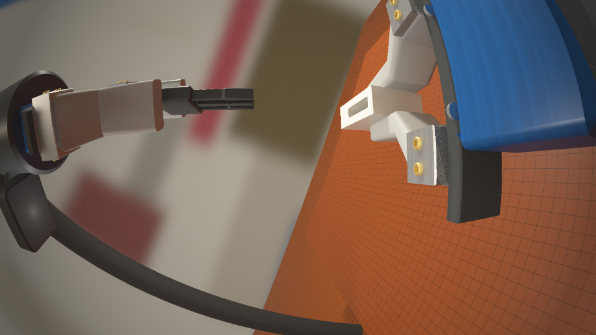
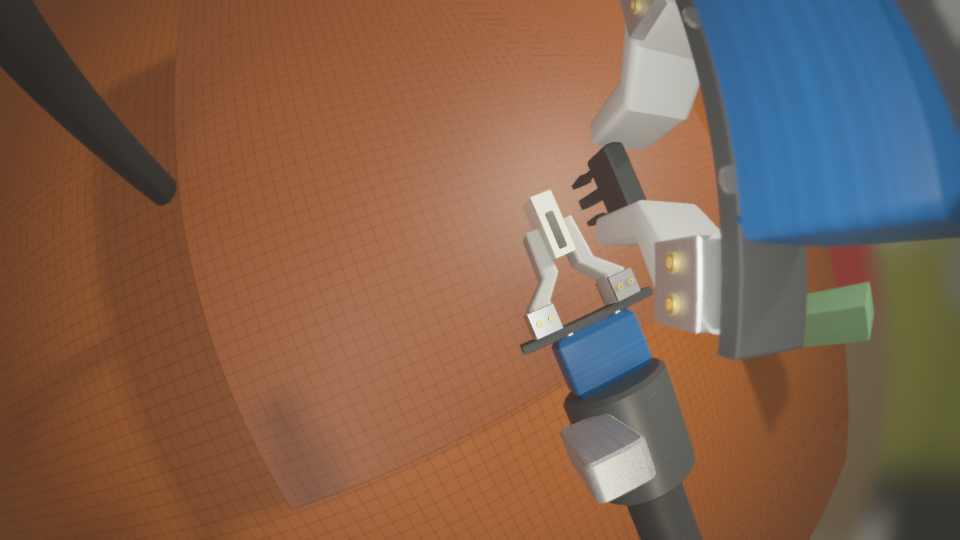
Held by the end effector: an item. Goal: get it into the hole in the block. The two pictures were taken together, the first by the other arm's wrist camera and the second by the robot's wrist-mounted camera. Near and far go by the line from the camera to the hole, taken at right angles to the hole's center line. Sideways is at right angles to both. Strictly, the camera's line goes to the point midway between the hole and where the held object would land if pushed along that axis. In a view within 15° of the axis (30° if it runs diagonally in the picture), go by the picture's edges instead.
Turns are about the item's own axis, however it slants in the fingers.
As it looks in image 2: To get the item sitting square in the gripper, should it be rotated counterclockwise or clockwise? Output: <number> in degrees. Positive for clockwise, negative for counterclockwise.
21
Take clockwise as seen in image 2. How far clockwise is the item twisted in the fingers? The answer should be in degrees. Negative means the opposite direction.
-21
